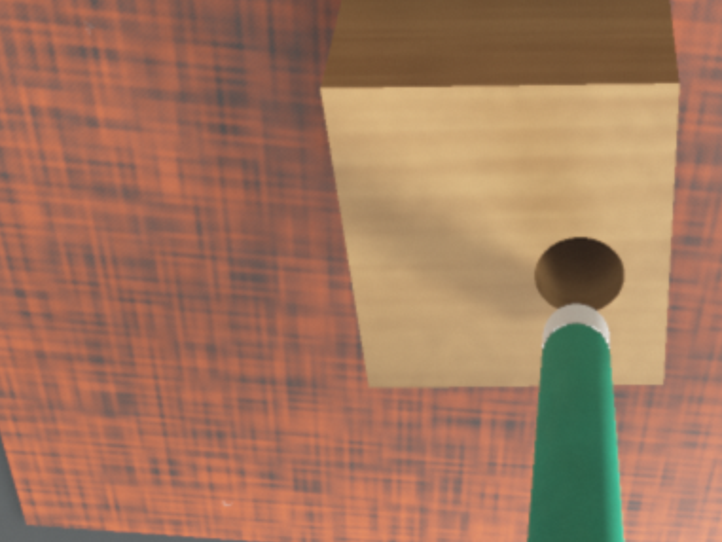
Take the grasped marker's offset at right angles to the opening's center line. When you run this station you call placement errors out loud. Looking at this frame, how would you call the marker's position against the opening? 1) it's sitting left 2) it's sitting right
1
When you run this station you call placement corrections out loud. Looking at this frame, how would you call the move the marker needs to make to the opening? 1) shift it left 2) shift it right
2
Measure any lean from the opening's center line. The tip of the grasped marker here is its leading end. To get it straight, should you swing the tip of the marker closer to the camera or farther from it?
closer
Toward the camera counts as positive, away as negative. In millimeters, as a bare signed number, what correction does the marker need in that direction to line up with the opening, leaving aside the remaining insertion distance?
6
